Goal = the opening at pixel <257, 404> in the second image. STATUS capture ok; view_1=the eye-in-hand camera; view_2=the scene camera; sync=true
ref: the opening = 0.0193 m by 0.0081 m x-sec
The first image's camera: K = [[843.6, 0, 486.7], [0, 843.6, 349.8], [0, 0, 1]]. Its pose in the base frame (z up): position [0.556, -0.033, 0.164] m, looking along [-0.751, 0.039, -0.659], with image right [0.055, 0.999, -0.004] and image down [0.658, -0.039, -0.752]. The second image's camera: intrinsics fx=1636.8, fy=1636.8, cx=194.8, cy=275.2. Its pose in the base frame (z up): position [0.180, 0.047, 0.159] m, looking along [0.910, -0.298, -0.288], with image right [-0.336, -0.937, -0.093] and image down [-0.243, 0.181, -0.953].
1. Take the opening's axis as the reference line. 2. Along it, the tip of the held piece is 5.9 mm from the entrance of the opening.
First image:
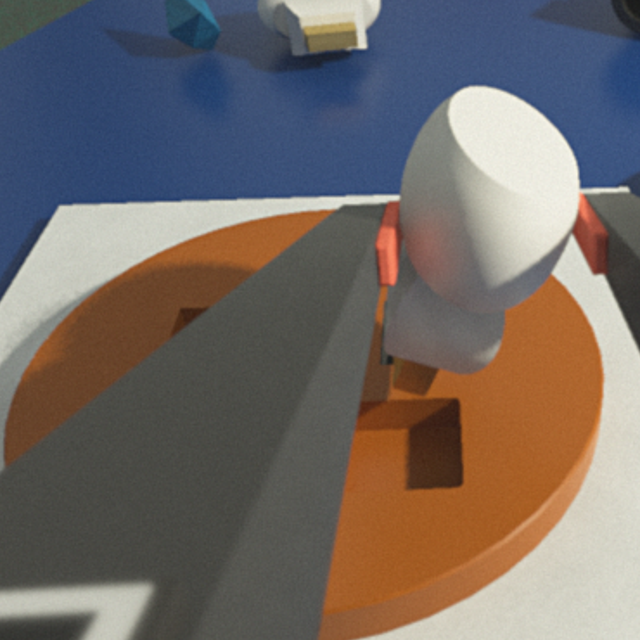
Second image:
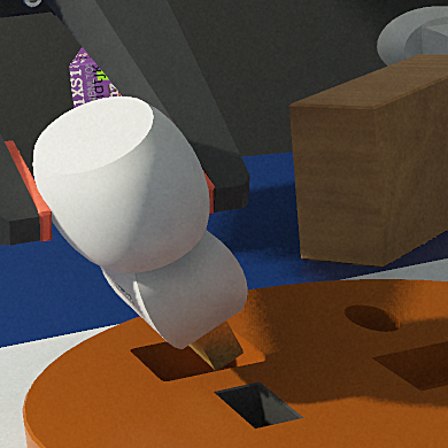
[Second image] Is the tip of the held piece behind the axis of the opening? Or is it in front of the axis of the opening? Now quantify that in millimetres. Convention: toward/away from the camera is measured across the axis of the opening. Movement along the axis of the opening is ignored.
14.6 mm behind
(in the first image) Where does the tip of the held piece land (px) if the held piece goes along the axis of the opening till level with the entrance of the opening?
(410, 386)
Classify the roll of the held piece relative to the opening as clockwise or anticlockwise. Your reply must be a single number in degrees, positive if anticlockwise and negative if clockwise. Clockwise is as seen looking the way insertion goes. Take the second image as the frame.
-0.2
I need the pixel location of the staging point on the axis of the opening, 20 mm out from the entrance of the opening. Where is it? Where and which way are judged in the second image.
(247, 293)
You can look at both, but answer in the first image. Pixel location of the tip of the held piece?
(408, 362)
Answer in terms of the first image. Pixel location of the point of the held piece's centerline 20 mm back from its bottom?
(449, 275)
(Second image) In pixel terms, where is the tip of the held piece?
(213, 347)
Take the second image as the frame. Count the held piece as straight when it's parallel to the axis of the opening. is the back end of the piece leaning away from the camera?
no
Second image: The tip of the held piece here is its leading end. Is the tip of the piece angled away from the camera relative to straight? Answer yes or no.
yes
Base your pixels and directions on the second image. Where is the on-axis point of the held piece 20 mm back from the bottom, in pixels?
(162, 258)
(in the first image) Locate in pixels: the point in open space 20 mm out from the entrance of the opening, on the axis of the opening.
(396, 246)
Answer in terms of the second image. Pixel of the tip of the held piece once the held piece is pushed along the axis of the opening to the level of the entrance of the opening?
(216, 378)
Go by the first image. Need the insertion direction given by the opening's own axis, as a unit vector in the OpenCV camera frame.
[0.00, 0.75, 0.66]
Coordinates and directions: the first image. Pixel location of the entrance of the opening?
(404, 330)
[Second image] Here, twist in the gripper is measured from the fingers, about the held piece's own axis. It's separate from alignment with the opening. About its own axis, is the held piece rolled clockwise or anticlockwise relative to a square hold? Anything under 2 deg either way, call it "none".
none
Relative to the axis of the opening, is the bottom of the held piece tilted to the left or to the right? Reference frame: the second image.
right
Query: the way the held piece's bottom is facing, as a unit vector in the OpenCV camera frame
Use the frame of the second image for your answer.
[0.44, 0.79, 0.41]
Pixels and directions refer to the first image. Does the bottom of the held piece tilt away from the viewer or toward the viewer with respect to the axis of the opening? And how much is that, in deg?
0.3 deg toward
